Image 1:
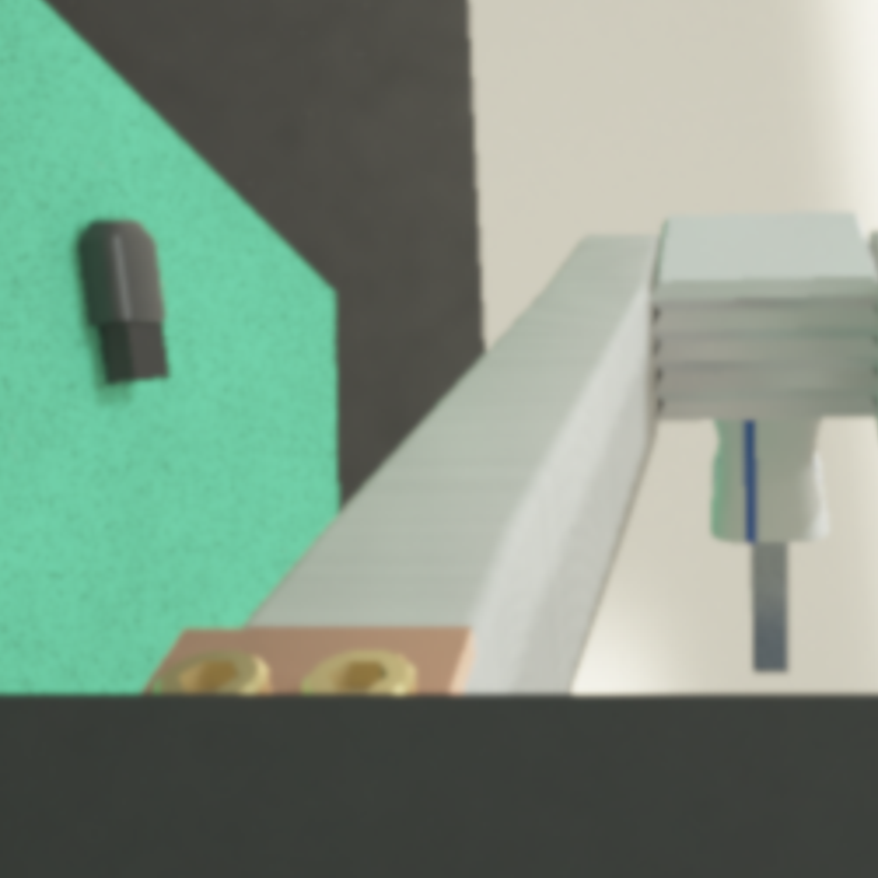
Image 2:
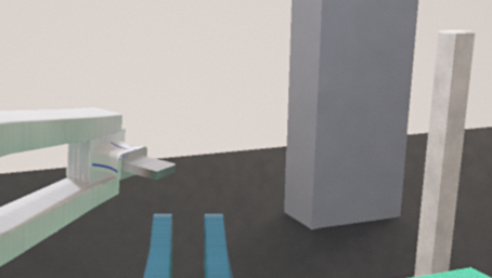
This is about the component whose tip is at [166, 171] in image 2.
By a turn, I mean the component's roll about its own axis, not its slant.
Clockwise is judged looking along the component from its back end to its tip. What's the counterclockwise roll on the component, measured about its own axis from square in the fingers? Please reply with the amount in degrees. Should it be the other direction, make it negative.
1
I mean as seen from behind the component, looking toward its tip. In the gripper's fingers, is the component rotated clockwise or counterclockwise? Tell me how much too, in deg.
Counterclockwise, 1°
